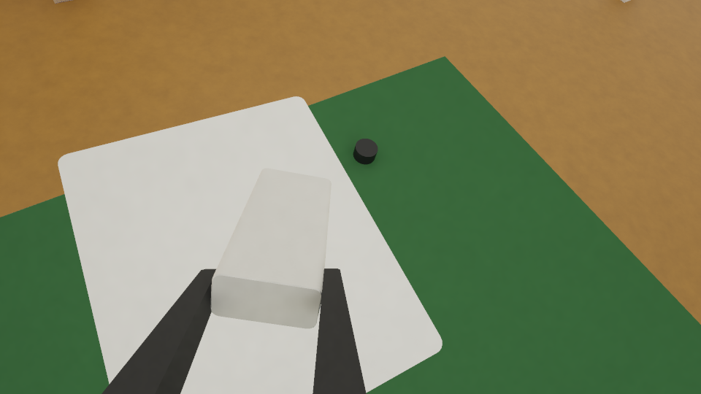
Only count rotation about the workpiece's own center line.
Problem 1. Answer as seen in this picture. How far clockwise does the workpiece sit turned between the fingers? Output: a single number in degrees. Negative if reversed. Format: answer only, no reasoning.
11

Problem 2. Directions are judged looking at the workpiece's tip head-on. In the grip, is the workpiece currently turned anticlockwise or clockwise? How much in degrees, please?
11° anticlockwise

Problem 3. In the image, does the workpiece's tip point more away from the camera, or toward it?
Away

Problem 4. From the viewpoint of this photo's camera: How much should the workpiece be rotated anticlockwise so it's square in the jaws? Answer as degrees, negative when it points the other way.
11

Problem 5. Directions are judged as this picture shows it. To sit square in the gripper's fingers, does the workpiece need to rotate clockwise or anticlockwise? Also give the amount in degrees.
11° anticlockwise
